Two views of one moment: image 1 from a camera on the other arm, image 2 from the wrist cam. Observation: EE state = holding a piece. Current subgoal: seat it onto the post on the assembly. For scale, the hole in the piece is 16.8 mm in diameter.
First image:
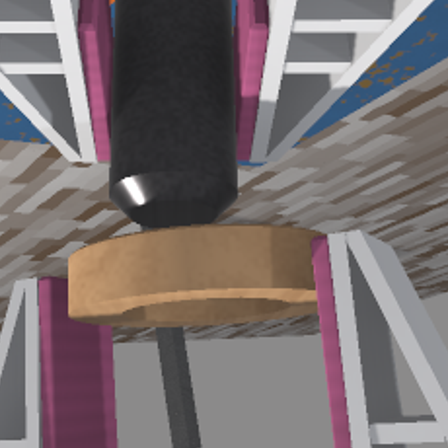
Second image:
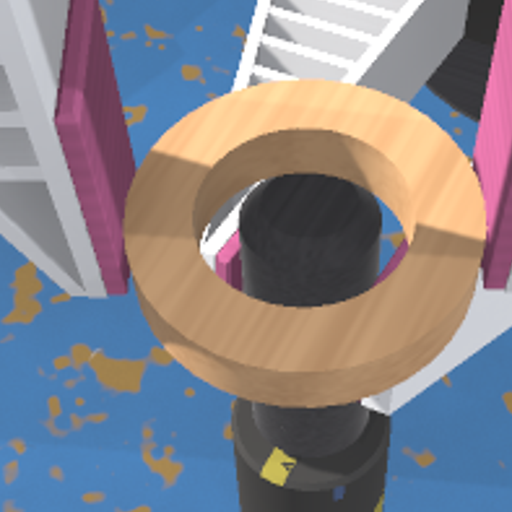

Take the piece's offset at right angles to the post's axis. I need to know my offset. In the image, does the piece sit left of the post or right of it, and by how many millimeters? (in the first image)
Right of it, 2.8 mm
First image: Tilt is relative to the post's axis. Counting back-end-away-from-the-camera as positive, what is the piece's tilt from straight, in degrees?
6 degrees
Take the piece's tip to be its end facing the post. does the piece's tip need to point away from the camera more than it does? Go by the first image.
yes
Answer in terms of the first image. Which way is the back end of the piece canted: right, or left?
It's canted right.
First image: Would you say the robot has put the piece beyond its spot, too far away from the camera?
Yes
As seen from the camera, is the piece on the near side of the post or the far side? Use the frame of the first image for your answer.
far
